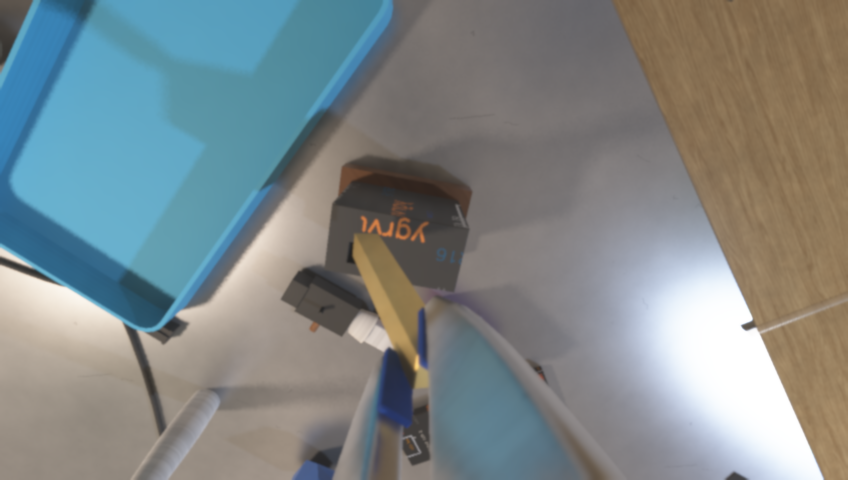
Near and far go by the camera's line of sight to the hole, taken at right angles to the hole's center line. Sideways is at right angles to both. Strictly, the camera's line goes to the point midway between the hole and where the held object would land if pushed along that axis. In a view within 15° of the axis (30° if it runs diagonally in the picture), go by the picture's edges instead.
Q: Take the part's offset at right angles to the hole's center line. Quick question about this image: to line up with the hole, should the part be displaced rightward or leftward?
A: It should be displaced leftward.
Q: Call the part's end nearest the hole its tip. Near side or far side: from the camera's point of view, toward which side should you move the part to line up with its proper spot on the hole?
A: Far side
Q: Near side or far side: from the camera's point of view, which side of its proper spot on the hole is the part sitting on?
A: Near side
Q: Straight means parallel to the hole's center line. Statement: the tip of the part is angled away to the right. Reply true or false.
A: false
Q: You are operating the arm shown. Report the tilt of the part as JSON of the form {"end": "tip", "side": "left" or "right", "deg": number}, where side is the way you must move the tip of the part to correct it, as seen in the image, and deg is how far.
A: {"end": "tip", "side": "right", "deg": 18}
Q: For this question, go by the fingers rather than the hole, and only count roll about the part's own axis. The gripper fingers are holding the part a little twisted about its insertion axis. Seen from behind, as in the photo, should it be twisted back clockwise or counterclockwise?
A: Clockwise
